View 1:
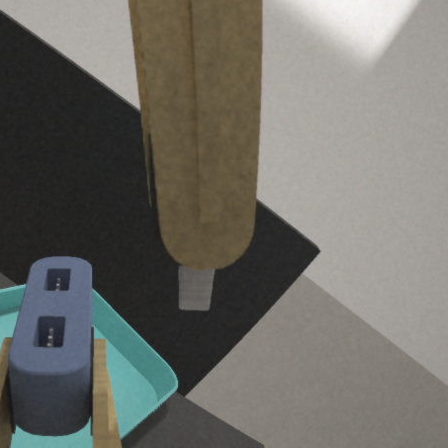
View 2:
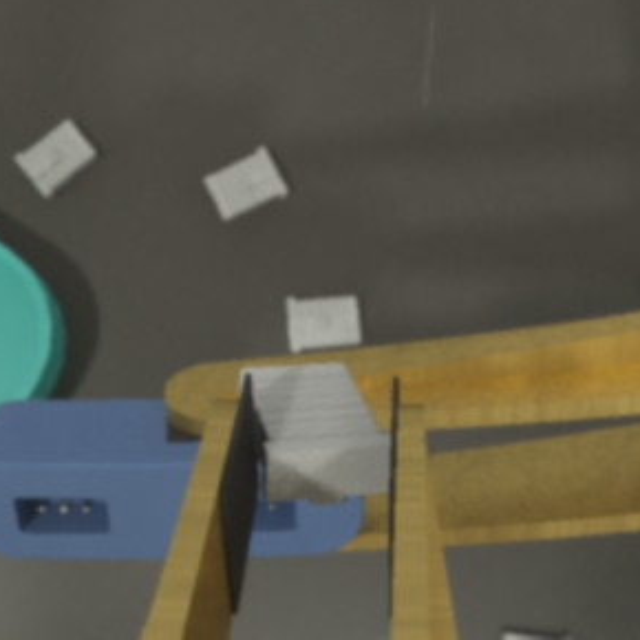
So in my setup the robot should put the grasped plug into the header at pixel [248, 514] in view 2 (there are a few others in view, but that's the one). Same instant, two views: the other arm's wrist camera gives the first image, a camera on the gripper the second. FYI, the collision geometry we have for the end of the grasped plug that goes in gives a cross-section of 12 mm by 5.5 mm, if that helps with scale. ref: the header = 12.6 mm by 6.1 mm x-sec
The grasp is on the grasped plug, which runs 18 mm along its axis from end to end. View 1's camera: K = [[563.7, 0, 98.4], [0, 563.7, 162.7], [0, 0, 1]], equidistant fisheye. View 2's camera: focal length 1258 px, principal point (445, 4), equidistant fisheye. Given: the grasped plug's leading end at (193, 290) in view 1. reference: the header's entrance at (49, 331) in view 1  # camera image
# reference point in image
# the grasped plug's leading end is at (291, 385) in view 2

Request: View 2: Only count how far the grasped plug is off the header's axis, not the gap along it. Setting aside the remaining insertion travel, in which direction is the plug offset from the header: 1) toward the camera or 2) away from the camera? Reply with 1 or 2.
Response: 1
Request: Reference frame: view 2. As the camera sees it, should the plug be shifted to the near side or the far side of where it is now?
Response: the far side
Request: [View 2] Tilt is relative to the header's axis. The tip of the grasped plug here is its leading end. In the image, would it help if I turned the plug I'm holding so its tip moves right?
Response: Yes
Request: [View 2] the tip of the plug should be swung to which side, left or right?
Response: right
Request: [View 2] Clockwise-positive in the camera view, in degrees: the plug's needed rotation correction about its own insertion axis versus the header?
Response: -6°
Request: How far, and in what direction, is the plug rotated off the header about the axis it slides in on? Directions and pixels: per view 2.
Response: 6 degrees clockwise
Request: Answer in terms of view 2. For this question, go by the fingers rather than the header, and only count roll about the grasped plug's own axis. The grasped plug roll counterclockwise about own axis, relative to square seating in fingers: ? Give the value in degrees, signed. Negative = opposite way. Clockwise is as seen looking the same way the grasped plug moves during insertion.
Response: -6
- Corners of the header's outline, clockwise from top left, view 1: (38, 315), (66, 316), (62, 347), (32, 347)
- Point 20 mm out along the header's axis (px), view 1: (46, 243)
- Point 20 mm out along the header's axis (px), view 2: (248, 614)
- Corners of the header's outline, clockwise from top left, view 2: (198, 497), (295, 494), (297, 530), (202, 533)
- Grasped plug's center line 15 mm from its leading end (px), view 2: (326, 459)
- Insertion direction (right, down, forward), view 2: [-0.13, -0.25, 0.96]
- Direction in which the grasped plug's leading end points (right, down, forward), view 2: [-0.34, -0.25, 0.91]
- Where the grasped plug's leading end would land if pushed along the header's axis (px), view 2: (289, 329)
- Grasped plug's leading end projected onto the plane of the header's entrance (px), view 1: (188, 347)
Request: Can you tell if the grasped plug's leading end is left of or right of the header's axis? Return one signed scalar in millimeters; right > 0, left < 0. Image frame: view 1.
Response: 28.3
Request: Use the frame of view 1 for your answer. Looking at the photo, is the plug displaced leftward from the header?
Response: No
